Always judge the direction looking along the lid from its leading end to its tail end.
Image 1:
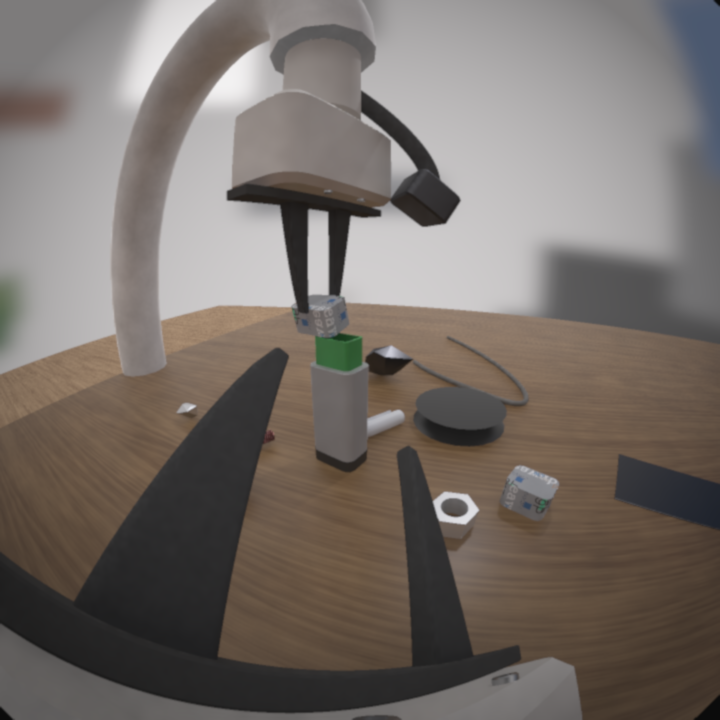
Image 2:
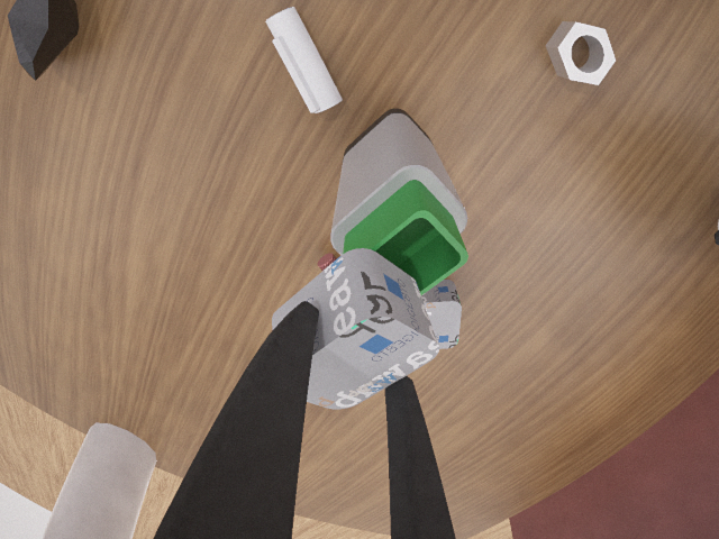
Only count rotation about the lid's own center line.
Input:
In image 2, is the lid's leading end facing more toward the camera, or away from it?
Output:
away
